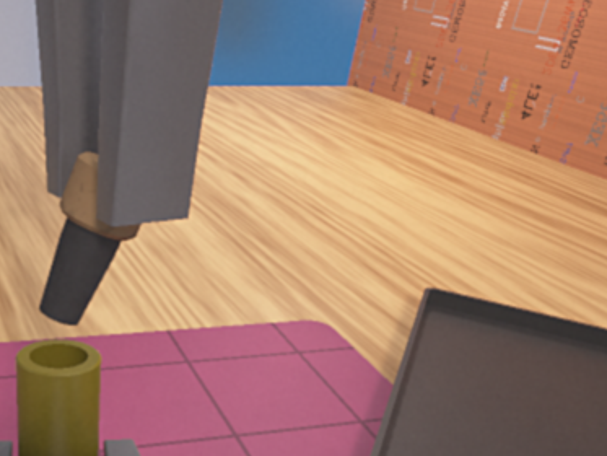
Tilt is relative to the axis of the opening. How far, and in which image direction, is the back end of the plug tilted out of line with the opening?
21° to the right
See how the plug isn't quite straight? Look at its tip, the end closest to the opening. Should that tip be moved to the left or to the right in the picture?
Right
